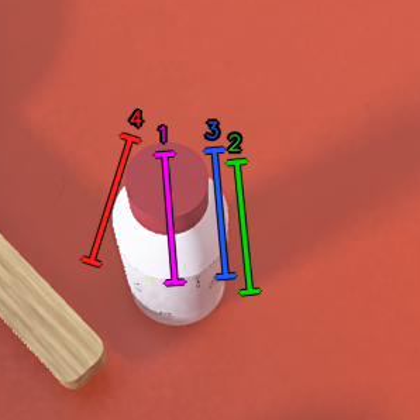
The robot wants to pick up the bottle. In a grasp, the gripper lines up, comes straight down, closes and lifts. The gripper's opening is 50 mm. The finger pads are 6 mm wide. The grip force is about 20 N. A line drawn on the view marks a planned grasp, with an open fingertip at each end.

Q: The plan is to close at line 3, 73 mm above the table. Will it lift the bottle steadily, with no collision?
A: No.
